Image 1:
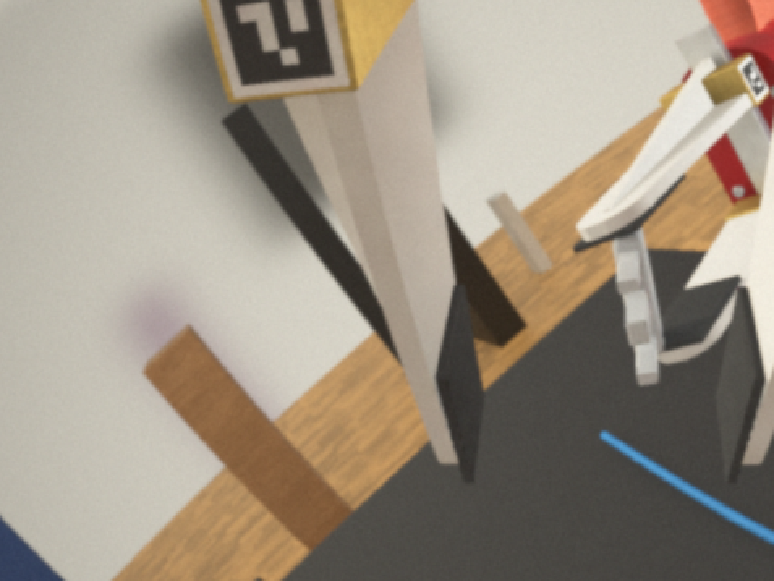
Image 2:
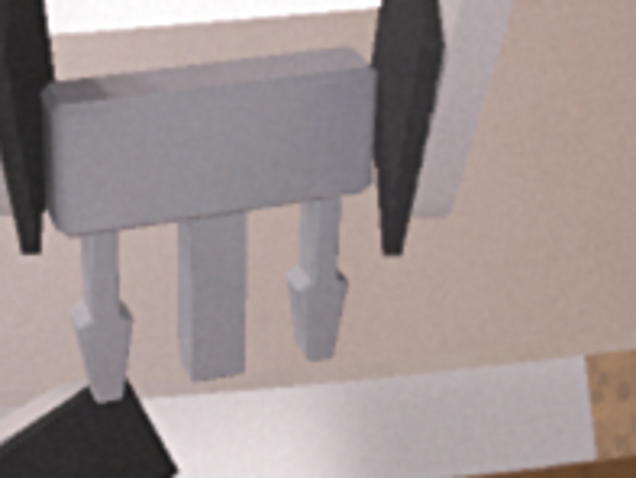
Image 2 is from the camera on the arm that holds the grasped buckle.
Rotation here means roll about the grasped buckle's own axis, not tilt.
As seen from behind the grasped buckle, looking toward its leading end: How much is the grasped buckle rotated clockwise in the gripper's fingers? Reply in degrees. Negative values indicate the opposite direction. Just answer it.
-18
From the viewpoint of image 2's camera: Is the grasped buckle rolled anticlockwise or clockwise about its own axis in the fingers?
Anticlockwise
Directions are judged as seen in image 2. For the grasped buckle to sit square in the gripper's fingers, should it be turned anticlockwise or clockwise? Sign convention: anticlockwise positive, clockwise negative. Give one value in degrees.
-18
